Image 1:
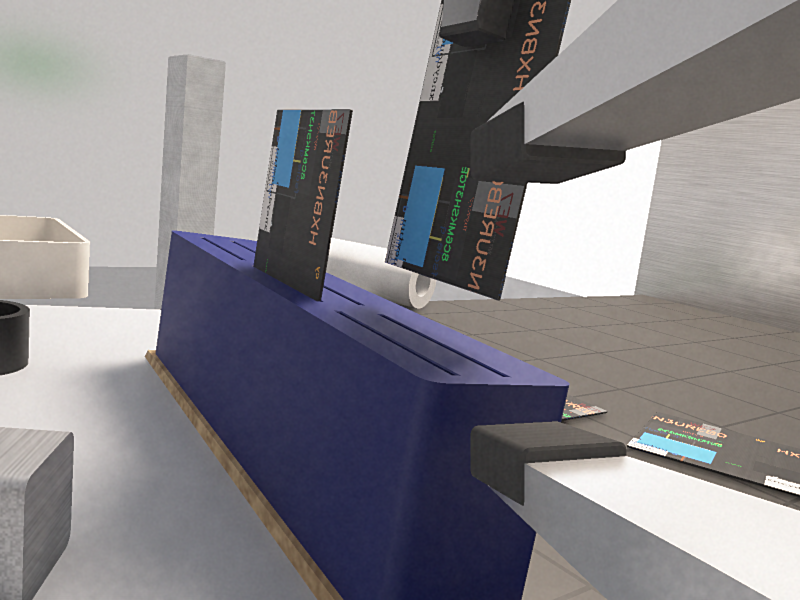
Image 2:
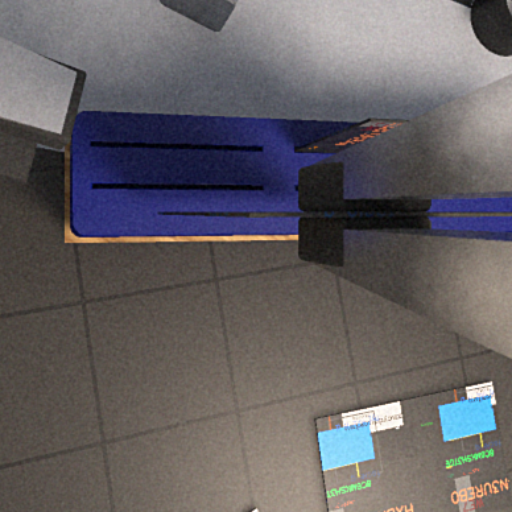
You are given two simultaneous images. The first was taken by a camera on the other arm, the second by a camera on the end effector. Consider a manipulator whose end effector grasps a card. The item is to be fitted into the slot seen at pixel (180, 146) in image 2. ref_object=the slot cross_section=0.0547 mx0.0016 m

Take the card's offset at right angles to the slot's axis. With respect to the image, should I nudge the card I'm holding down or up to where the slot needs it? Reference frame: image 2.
up

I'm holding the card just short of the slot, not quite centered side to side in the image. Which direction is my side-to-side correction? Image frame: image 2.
Leftward.

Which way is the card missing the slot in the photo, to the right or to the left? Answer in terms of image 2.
It's missing it to the right.

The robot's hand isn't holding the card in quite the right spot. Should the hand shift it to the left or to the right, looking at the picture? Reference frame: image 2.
It should shift it to the left.

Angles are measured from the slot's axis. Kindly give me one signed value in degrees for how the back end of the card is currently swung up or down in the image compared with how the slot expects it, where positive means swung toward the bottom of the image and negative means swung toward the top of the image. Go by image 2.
+3°

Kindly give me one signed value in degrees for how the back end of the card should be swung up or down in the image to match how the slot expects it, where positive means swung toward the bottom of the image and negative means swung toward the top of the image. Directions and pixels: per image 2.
-3°

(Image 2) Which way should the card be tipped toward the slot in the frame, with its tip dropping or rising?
dropping
